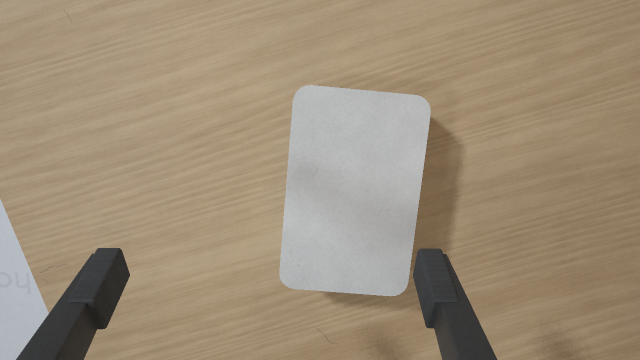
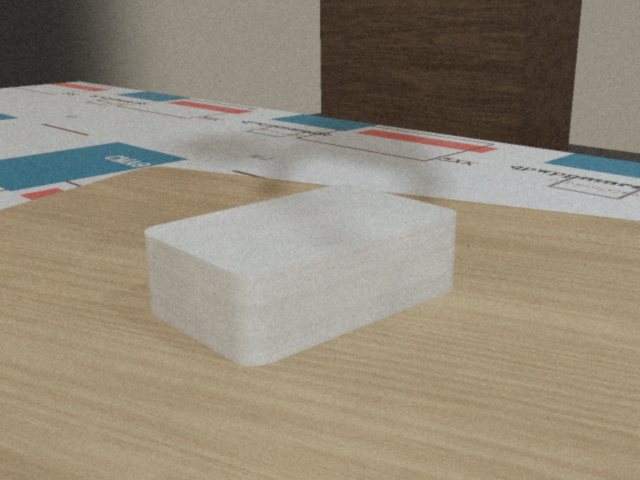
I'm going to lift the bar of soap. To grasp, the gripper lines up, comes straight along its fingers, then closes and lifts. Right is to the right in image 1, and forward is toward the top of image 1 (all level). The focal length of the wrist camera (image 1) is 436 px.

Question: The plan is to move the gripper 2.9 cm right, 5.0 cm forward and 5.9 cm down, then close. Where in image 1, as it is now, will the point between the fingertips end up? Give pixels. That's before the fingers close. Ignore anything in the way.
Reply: (356, 85)

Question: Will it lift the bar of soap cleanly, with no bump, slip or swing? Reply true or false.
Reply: false

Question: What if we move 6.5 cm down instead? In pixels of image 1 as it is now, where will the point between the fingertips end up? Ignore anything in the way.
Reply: (284, 206)

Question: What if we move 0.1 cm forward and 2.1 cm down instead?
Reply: (277, 236)

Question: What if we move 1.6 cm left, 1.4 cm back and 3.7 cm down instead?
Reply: (235, 263)

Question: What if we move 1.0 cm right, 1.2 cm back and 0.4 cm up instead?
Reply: (309, 307)

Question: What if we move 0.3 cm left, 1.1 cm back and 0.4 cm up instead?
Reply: (258, 305)

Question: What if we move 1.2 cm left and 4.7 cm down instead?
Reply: (250, 217)
